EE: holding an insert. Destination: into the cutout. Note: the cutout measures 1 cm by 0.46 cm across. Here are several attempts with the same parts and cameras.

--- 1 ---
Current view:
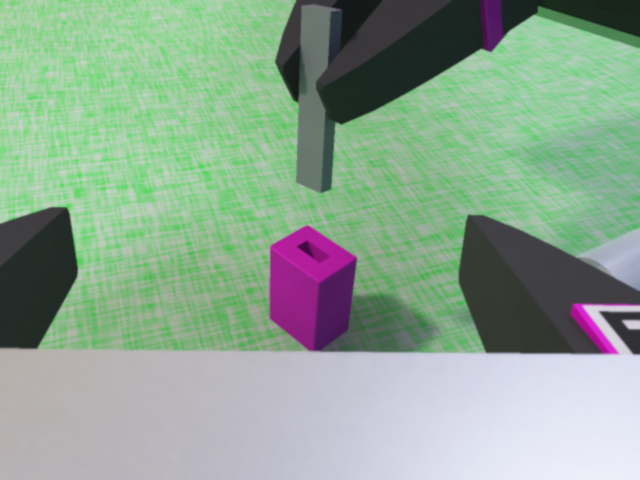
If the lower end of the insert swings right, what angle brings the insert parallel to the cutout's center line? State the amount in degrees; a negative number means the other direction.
-1
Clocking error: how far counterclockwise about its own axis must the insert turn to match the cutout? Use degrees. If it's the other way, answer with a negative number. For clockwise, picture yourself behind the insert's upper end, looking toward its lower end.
0
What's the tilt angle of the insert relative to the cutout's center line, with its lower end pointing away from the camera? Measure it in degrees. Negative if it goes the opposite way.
-10
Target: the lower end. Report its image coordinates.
(313, 185)
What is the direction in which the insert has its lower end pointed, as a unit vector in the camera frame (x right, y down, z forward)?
[-0.05, 0.88, 0.47]

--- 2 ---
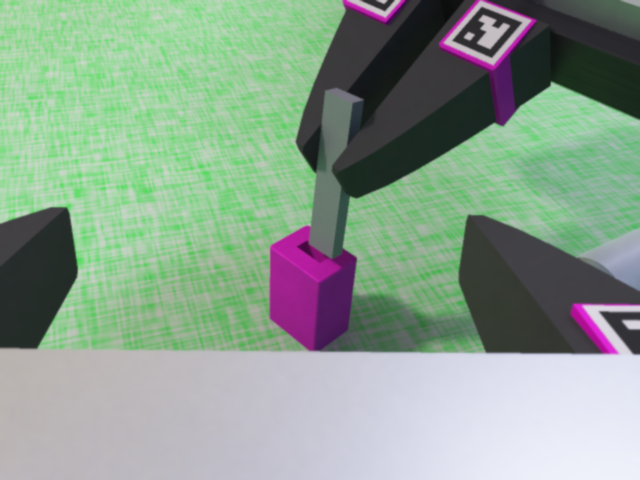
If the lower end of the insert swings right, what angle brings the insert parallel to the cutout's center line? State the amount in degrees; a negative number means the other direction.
2
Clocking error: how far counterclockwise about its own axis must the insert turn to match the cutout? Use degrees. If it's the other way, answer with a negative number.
2
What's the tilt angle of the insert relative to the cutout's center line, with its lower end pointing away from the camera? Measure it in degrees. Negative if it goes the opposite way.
-6
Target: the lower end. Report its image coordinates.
(325, 248)
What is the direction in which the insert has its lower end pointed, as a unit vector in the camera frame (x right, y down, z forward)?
[-0.10, 0.84, 0.54]

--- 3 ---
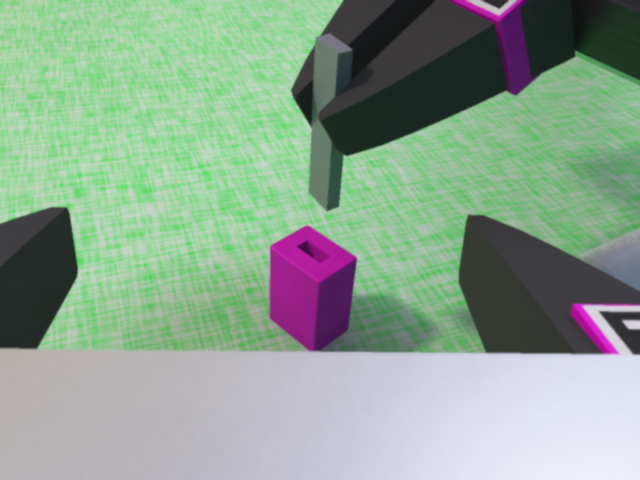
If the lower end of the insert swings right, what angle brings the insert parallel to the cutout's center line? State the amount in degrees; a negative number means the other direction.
-1
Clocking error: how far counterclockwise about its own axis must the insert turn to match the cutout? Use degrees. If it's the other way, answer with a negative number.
13
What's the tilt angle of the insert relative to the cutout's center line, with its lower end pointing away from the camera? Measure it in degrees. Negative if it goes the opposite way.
4
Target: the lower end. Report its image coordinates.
(323, 199)
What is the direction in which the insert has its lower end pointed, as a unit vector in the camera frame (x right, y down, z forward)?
[-0.05, 0.74, 0.67]

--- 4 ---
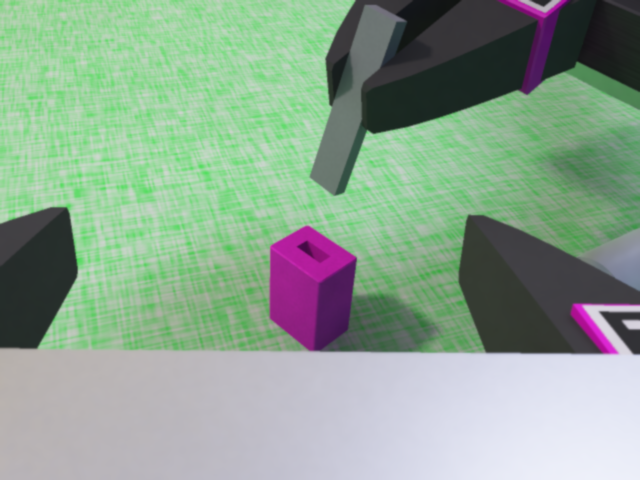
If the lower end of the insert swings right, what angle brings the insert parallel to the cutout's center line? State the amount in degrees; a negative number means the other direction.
13
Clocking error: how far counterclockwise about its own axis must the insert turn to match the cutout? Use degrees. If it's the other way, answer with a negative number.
0
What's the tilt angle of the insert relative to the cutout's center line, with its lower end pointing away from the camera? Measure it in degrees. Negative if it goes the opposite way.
-5
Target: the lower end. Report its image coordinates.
(326, 185)
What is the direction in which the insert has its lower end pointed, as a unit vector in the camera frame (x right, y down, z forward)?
[-0.28, 0.79, 0.54]

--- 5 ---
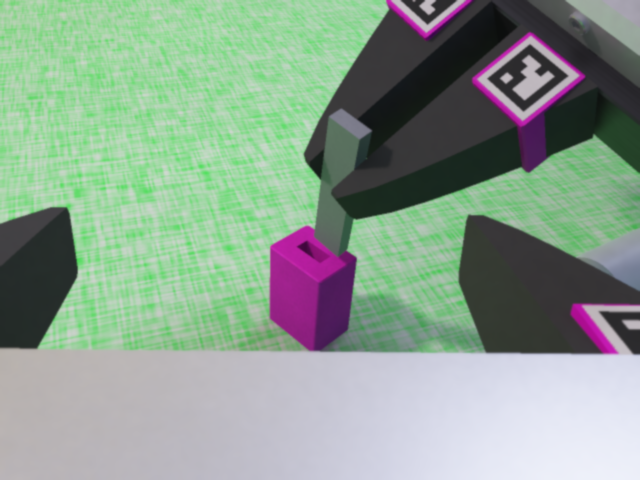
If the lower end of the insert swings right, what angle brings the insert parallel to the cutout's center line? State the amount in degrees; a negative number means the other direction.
2
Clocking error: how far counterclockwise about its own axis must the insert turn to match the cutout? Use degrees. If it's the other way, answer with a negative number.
-1
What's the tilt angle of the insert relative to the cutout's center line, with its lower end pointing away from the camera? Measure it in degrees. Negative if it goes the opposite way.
15
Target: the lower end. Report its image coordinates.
(330, 242)
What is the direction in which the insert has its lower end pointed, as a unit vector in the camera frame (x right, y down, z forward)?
[-0.08, 0.59, 0.80]

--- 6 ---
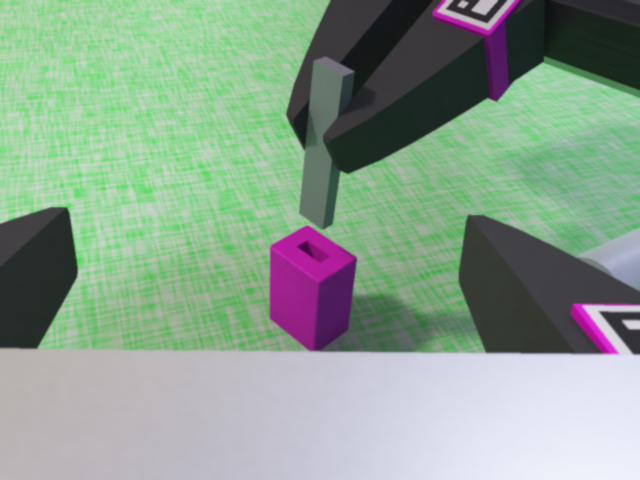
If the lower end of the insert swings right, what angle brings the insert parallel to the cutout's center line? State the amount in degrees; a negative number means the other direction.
2
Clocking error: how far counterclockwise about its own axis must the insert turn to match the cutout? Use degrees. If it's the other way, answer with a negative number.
0
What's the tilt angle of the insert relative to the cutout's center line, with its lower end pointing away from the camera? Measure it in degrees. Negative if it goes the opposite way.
2
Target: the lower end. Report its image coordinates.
(315, 218)
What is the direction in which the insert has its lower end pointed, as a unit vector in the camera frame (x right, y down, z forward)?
[-0.10, 0.76, 0.65]

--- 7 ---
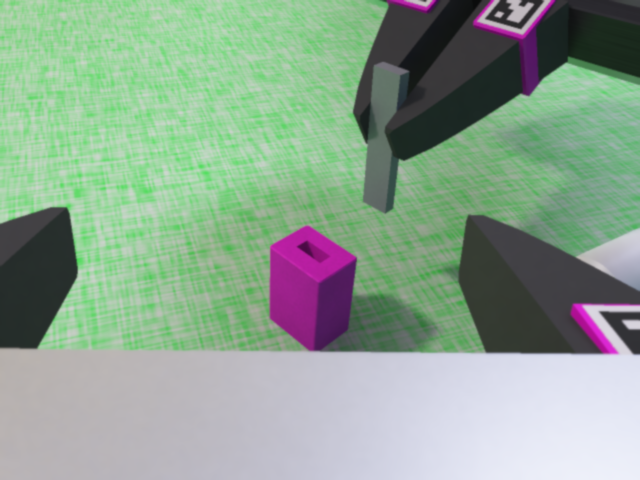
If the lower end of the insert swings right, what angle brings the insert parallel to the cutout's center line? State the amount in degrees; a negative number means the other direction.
-2
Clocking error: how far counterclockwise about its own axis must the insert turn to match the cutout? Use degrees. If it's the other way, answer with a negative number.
0
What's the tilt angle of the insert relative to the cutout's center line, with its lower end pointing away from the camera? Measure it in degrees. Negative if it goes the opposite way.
-2
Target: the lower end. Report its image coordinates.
(377, 205)
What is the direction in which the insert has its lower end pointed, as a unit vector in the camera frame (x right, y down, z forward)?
[-0.03, 0.80, 0.60]
